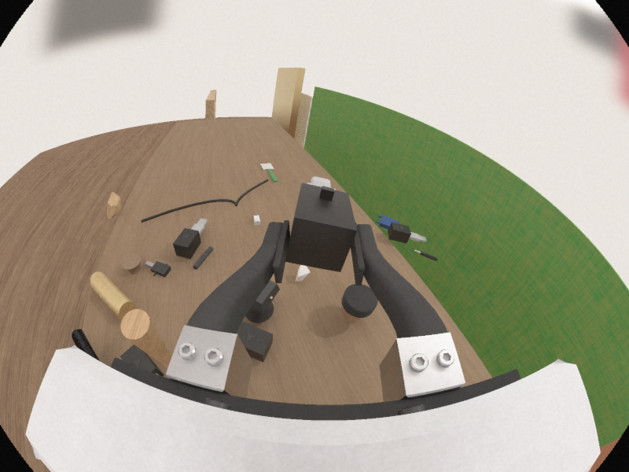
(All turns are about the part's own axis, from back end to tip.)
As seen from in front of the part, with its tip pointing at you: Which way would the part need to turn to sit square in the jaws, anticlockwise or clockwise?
Clockwise

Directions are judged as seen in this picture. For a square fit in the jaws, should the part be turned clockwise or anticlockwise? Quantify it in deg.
Anticlockwise, 12°
